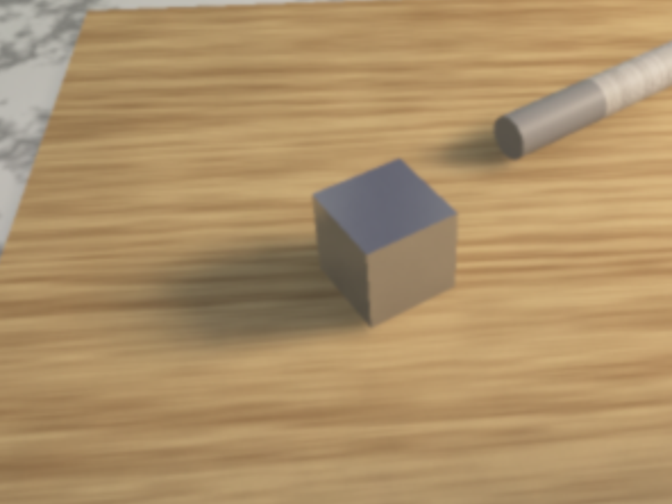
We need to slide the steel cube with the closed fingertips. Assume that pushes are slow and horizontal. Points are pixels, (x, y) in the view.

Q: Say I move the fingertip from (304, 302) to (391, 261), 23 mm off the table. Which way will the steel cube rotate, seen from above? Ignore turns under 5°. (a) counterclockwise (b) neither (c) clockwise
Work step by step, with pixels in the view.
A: In the view, it goes mostly right.
The center of mass is at (385, 241). Projected to the push's height, it's at (384, 222).
The push's line passes below the center of mass.
Pushing right, below the center of mass, turns it counterclockwise.
Answer: a
